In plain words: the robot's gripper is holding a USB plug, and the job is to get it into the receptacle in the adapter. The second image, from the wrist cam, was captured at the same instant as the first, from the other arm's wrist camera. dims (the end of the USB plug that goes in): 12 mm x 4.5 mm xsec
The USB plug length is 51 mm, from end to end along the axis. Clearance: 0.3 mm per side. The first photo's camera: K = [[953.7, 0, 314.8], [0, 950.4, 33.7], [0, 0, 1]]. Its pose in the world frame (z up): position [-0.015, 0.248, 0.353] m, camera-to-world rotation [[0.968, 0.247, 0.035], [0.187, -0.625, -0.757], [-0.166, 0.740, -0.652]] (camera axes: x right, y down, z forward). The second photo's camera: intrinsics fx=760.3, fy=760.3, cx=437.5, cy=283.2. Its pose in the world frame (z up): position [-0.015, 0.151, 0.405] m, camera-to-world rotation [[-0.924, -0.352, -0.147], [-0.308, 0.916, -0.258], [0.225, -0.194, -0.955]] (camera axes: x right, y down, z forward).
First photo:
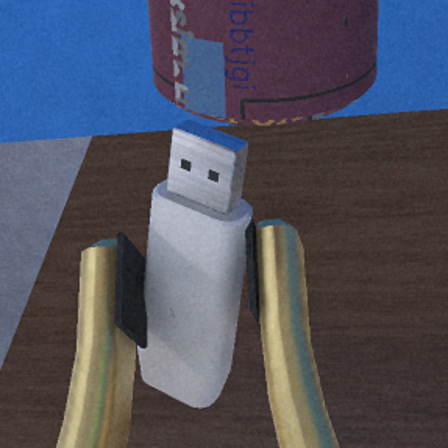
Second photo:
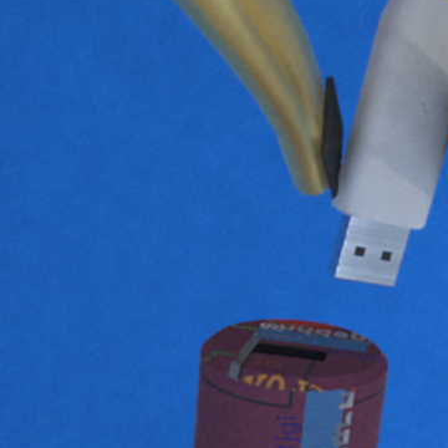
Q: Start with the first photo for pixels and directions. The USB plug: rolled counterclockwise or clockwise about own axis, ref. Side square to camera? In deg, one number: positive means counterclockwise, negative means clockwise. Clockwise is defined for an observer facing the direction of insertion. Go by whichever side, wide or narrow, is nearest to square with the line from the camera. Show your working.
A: Across its tip, its midline runs from (179, 122) to (242, 146)
Square to the camera, that would run from (173, 130) to (247, 138)
So it's rolled about 29° counterclockwise
Final answer: +29
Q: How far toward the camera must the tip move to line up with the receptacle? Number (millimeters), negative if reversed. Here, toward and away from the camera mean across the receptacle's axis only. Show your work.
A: The first photo: tip at (210, 134), receptacle at (268, 90)
The second photo: tip at (360, 278), receptacle at (290, 352)
Let g be the gap along the axis, d the offset away from the first photo's camera, and s the offset to the right in the first photo
s ≈ -9.1 mm
In the first photo it looks 6.9 mm out along the axis: 0.91 g - 0.42 d - 0.01 s = 6.9
In the second photo it looks 14.4 mm out along the axis: 0.94 g + 0.34 d + 0.08 s = 14.4
Solving: g = 12.3 mm, d = 10.5 mm
Final answer: +10.5
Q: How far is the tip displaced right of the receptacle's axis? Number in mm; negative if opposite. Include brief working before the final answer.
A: Tip at (210, 134), receptacle at (268, 90)
Gap along the axis ≈ 12.4 mm
Pushed straight in, it lands at (207, 64)
Its miss has a component of 59.7 px left
Scale that way ≈ 6.6 px/mm
Offset = 59.7 / 6.6 = 9.0 mm
Final answer: -9.0
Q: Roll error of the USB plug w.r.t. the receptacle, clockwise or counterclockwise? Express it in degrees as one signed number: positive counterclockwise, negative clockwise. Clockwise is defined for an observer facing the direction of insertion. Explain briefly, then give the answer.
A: Across its tip, its midline runs from (179, 122) to (242, 146)
Matched to the receptacle, that would run from (173, 129) to (247, 139)
So it's rolled about 27° counterclockwise
Final answer: +27
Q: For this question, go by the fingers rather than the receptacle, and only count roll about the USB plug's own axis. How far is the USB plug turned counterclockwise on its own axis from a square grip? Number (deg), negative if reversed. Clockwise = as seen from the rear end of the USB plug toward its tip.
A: +26
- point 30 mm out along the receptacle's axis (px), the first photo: (271, 261)
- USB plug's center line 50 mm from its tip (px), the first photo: (181, 378)
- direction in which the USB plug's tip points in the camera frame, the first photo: [0.15, -0.92, -0.36]
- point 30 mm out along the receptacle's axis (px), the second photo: (307, 182)
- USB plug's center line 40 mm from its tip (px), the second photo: (421, 62)
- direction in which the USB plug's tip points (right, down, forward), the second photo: [-0.28, 0.93, 0.24]
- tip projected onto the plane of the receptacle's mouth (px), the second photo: (353, 342)
